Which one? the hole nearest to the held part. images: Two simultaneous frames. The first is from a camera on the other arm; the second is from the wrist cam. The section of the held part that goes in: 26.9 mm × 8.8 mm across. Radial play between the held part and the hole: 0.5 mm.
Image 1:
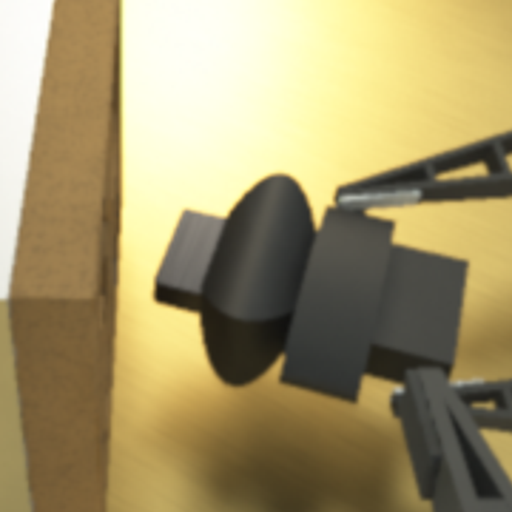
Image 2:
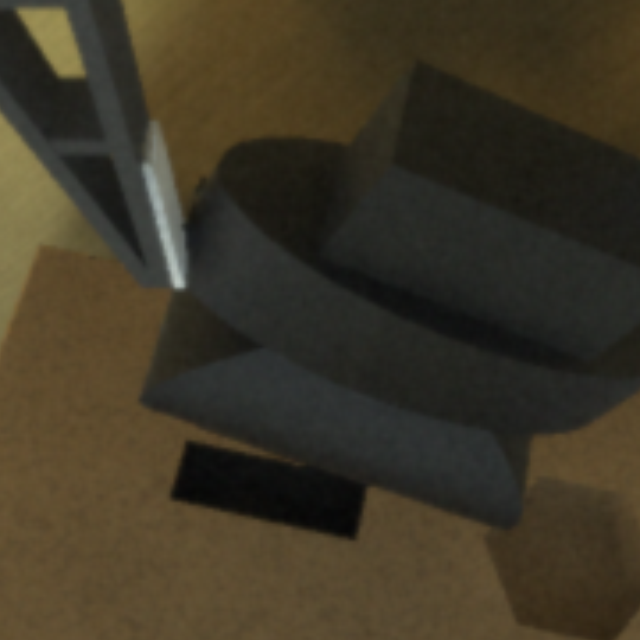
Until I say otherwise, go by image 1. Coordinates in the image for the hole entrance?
(116, 239)
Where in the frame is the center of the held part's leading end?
(167, 253)
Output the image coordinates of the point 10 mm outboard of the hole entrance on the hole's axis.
(154, 240)
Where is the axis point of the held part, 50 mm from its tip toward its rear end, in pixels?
(356, 301)
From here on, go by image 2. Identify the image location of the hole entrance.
(270, 489)
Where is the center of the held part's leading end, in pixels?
(289, 430)
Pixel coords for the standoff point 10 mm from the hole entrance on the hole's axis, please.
(274, 462)
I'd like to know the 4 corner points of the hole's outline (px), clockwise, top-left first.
(186, 439), (369, 480), (356, 541), (168, 499)
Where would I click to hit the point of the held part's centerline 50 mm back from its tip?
(443, 280)
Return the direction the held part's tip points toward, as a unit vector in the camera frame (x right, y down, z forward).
[-0.42, 0.42, 0.80]
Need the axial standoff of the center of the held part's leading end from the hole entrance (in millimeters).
13.6 mm
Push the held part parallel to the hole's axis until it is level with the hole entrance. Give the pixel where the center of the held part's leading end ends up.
(283, 469)
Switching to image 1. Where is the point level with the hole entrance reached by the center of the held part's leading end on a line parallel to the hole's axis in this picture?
(116, 252)
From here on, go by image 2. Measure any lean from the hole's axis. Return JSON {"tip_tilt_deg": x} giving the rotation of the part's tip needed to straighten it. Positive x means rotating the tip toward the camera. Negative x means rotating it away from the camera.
{"tip_tilt_deg": 2}
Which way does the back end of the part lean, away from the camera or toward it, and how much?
Toward the camera, 2 degrees.
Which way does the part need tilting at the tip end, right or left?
Right
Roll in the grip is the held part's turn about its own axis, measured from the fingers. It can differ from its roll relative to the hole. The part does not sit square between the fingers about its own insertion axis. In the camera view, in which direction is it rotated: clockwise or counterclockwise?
Clockwise
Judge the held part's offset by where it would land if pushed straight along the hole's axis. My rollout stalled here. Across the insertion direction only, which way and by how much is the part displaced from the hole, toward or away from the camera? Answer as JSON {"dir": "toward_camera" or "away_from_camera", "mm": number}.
{"dir": "away_from_camera", "mm": 3.4}
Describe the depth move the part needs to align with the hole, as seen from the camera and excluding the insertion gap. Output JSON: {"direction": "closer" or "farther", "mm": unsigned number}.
{"direction": "closer", "mm": 3.4}
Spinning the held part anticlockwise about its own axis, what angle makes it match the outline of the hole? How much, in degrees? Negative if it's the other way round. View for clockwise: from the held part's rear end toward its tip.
-1
